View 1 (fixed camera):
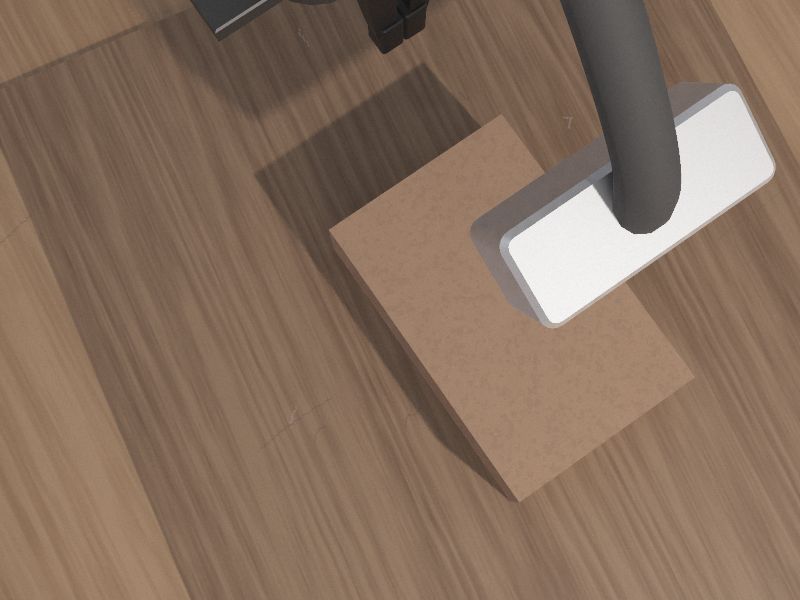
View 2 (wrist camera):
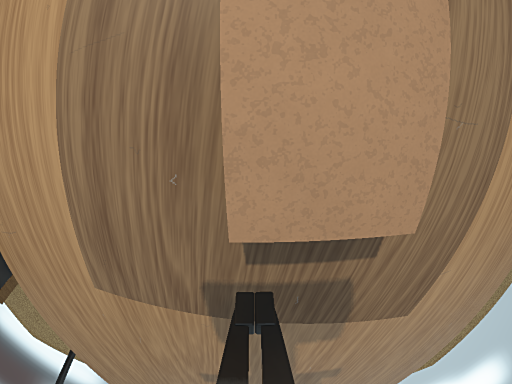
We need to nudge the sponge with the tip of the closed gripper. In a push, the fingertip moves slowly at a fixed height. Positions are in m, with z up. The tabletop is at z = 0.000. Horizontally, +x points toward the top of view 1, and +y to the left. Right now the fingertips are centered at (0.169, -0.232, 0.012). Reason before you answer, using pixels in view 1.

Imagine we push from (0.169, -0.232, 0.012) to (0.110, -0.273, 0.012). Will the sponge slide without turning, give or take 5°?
Center of mass: (505, 309)
Path: (396, 30) to (534, 219)
Looking along the push, its line passes 0.023 m left of the center of mass.
Pushing on the left turns it clockwise.
Answer: No.
